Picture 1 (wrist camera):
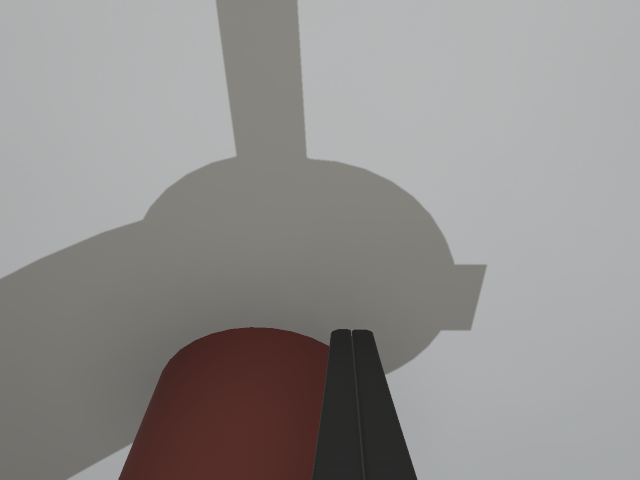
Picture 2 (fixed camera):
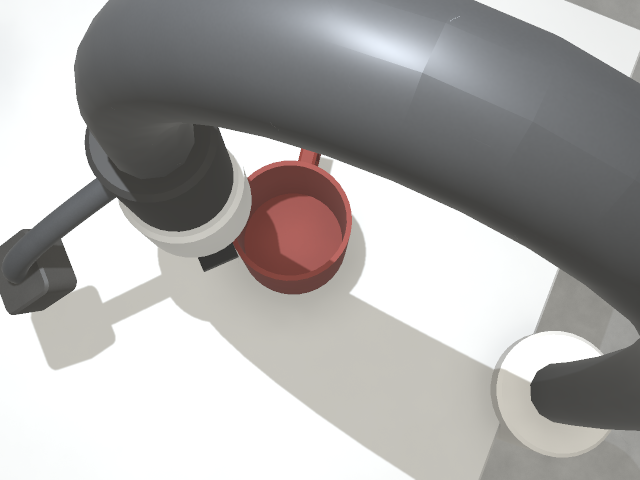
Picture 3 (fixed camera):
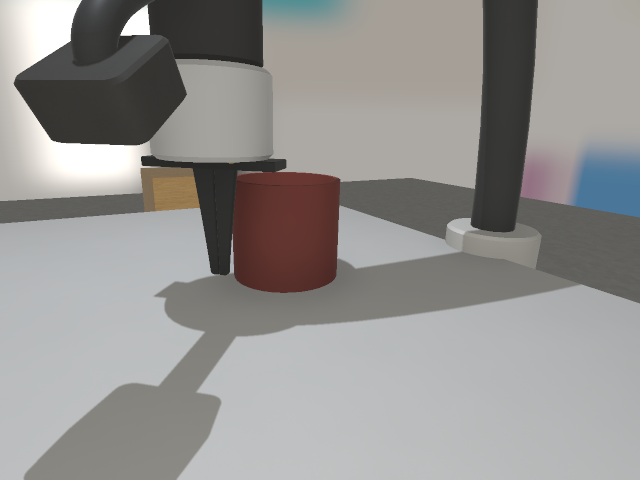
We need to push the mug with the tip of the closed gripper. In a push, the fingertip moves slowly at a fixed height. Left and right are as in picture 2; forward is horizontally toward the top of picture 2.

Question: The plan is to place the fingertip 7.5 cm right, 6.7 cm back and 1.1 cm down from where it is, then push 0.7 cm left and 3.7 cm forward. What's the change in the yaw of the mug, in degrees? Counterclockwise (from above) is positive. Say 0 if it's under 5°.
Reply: 0

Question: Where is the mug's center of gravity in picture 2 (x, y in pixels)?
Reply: (294, 225)
